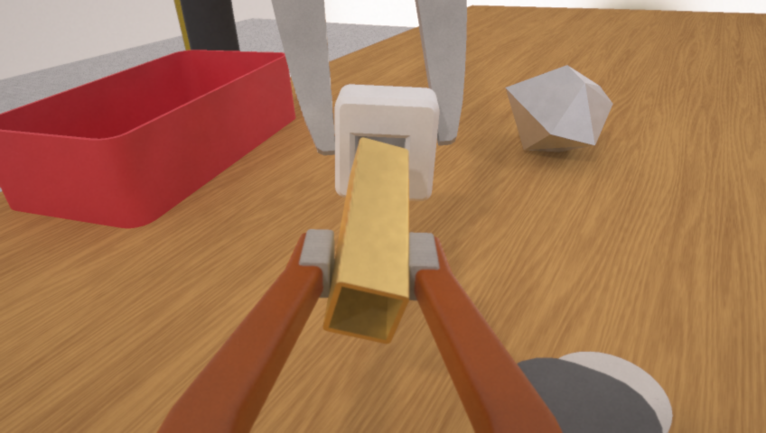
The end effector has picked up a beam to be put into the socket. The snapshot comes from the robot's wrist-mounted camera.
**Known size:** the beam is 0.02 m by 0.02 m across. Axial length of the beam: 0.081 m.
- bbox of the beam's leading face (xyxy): [348, 136, 409, 190]
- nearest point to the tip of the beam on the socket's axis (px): x=378, y=172
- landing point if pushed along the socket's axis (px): x=379, y=154
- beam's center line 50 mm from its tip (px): x=371, y=242
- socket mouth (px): x=379, y=162
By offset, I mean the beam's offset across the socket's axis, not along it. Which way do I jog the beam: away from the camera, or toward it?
away
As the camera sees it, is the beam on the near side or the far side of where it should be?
the near side
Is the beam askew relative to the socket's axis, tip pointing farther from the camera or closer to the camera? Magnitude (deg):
closer, 7°
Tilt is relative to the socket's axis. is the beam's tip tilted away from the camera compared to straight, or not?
no
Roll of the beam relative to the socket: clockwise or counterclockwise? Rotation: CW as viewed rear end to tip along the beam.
clockwise
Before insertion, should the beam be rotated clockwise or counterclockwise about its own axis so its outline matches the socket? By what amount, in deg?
counterclockwise, 14°
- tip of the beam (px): x=378, y=164
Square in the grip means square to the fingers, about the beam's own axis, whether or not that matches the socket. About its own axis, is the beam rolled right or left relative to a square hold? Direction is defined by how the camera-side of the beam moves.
right
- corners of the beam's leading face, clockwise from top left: x=360, y=136, x=409, y=149, x=395, y=190, x=348, y=178
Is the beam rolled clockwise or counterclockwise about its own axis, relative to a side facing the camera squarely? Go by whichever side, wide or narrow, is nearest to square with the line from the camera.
clockwise
